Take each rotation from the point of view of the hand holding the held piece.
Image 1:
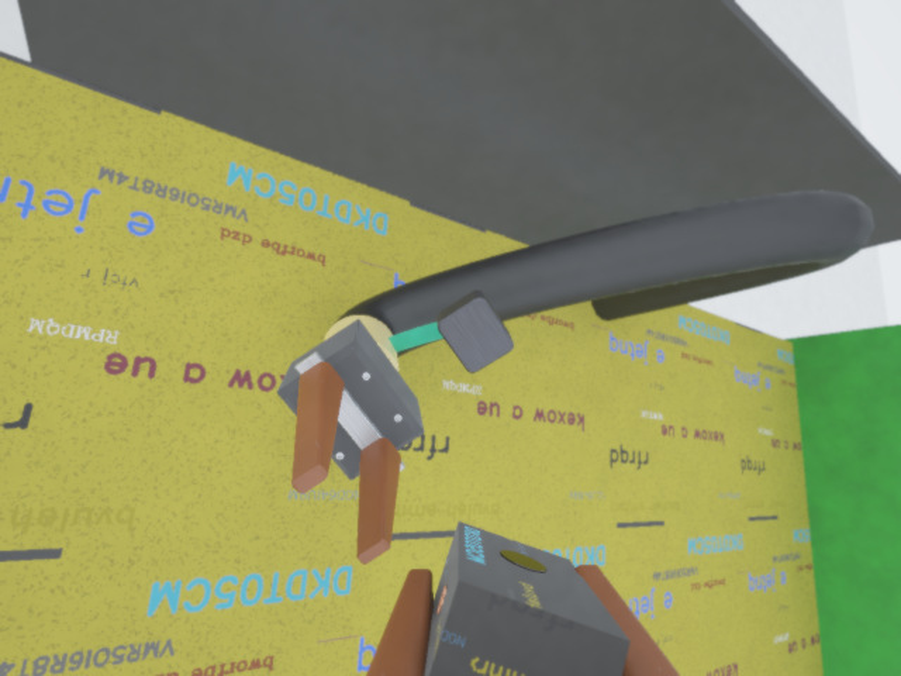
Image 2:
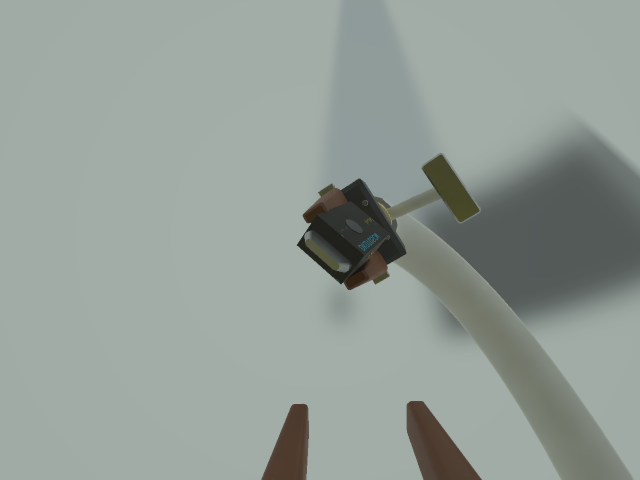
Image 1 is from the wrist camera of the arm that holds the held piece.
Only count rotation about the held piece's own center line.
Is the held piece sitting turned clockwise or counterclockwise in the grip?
Clockwise
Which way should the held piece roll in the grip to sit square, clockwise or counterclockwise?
Counterclockwise
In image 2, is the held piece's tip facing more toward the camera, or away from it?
Toward
